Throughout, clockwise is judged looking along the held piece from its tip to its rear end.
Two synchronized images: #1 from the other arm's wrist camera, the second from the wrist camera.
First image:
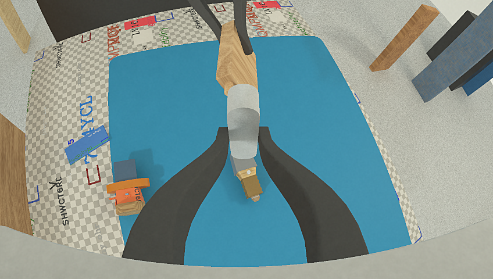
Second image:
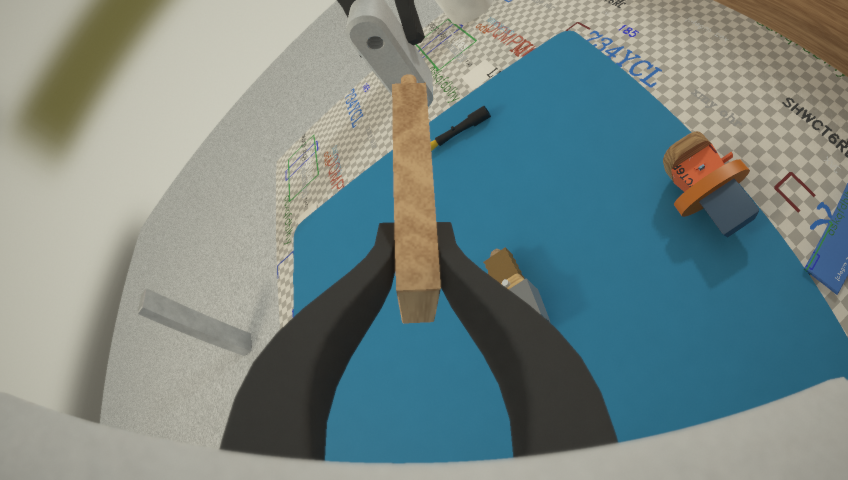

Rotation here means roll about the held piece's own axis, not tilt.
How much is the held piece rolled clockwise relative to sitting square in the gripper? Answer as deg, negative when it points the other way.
0
